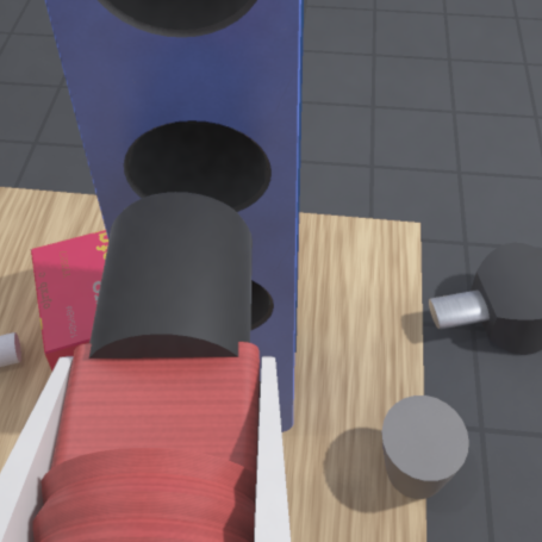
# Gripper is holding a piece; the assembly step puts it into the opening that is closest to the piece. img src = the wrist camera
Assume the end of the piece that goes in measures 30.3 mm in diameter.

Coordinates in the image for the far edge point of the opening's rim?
[193, 215]
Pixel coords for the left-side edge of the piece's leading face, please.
[114, 230]
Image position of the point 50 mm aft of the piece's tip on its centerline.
[157, 473]
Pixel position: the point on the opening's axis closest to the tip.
[193, 216]
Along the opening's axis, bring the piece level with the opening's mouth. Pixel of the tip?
[186, 192]
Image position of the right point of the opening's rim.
[266, 178]
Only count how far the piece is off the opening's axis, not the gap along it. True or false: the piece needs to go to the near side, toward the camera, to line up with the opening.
True
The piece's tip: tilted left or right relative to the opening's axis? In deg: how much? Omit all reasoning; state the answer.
0°
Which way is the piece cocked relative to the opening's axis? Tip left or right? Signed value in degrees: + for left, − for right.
0
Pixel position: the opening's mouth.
[197, 172]
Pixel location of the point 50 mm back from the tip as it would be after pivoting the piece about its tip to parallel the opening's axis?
[156, 474]
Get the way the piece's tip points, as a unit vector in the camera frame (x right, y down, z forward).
[-0.01, -0.69, 0.72]
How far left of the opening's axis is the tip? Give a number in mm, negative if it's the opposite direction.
2.0
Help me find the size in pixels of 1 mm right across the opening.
4.6
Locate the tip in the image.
[182, 235]
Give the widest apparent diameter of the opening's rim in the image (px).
139 px
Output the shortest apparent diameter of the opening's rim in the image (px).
91 px
